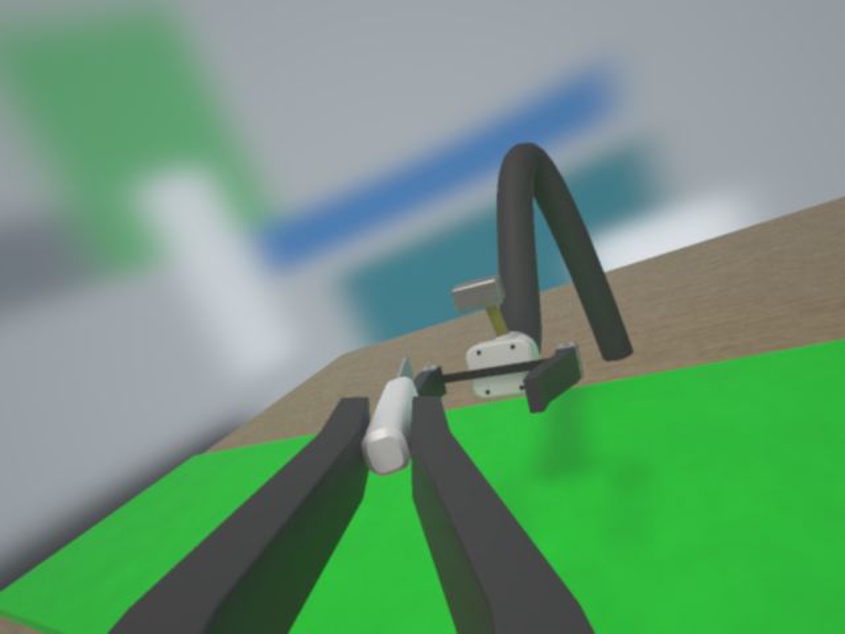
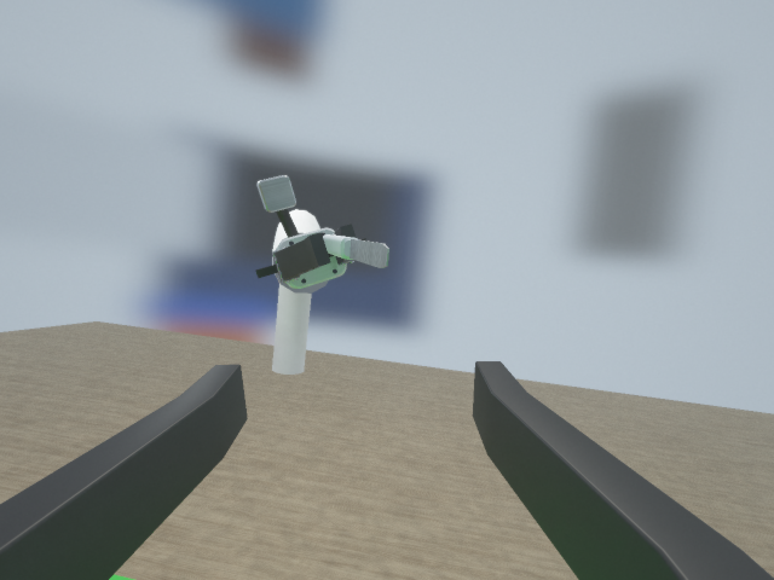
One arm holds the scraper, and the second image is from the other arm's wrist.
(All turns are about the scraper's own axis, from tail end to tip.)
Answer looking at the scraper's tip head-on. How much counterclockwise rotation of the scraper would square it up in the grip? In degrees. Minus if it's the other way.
19
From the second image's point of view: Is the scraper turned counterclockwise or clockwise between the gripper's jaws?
clockwise
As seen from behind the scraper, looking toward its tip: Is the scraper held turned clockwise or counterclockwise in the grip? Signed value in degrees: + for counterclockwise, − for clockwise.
19
